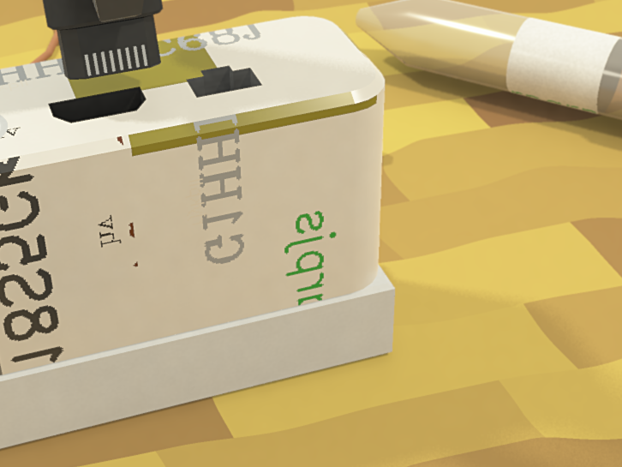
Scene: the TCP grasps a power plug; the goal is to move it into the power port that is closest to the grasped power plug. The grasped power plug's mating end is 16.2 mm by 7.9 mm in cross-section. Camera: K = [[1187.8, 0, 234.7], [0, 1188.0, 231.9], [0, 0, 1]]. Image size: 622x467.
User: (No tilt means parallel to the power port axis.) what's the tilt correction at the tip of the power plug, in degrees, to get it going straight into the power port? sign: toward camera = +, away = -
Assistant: -21°

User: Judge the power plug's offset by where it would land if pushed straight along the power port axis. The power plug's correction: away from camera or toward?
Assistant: Toward the camera.

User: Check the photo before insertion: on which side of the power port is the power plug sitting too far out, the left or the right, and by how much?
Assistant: The right, 3 mm

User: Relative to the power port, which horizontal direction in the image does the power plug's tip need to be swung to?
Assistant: Left

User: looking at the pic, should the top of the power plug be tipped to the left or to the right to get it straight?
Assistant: right
